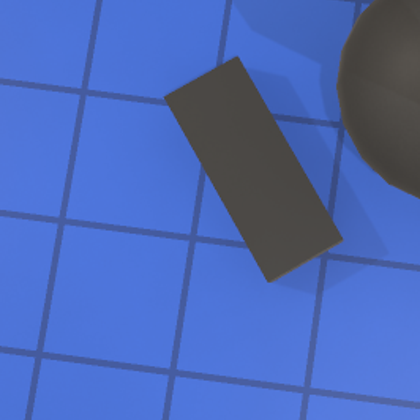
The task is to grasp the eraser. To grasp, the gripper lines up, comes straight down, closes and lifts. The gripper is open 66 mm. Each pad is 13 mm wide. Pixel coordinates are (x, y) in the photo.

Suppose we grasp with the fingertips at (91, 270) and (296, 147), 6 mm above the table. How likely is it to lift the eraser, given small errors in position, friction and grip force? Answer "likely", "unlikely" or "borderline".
borderline
